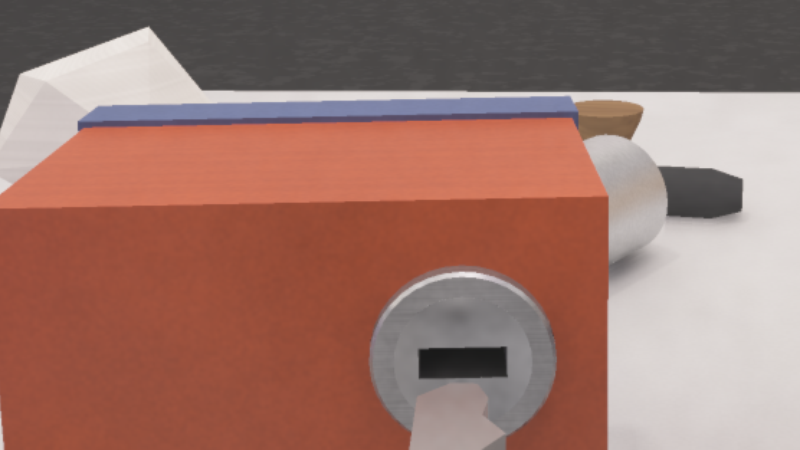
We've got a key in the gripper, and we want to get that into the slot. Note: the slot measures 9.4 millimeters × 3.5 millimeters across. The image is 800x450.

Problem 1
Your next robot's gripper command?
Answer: Tilt the key's tail end 3 deg right, pivoting on its leading end. Move the key 0.13 cm to the far side. Then slide it straight in.
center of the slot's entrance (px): (462, 362)
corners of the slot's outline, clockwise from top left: (418, 348), (507, 346), (507, 377), (418, 378)
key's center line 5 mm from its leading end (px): (462, 421)
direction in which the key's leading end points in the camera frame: [0.05, -0.18, 0.98]
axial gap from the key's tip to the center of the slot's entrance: 1.06 cm
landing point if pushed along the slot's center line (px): (462, 351)
